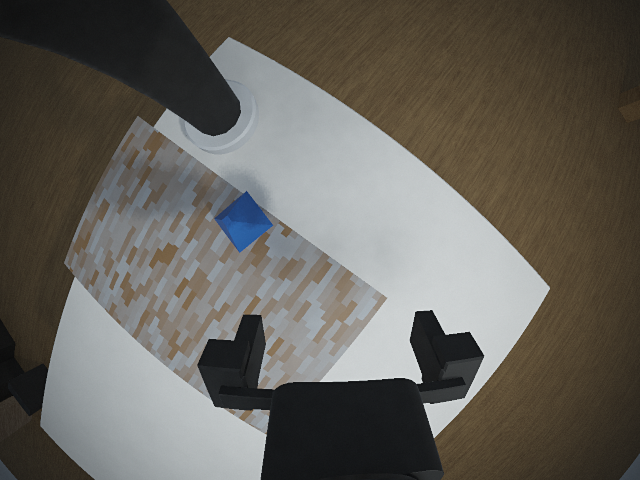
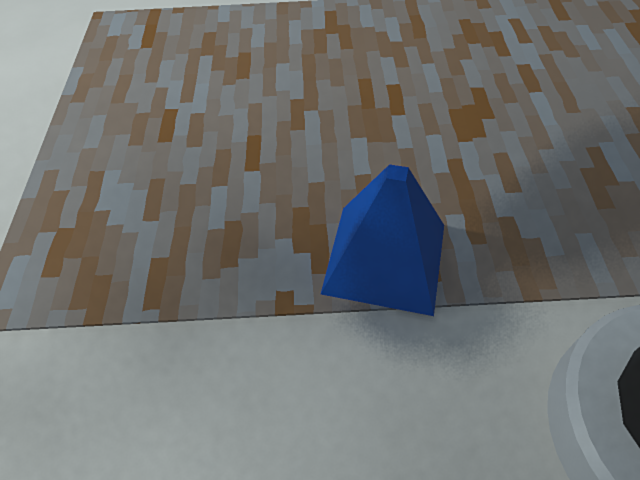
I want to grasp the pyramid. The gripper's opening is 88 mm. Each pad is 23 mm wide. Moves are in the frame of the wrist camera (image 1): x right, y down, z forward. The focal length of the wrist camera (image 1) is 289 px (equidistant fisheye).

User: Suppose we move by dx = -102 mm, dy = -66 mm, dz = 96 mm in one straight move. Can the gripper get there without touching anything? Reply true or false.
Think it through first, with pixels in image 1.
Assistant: Path of the gripper's tip: (339, 328) to (222, 225)
Height above the table: 157 mm to 59 mm
Nothing is in the way.
Answer: true

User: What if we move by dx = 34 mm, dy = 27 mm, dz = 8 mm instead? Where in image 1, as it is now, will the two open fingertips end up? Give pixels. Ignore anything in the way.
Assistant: (321, 365) and (451, 355)

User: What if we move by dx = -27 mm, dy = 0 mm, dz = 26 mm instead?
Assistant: (233, 315) and (362, 315)

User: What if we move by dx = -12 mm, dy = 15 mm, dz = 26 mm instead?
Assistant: (255, 337) and (382, 336)

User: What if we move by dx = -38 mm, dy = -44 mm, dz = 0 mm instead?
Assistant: (200, 253) and (349, 251)
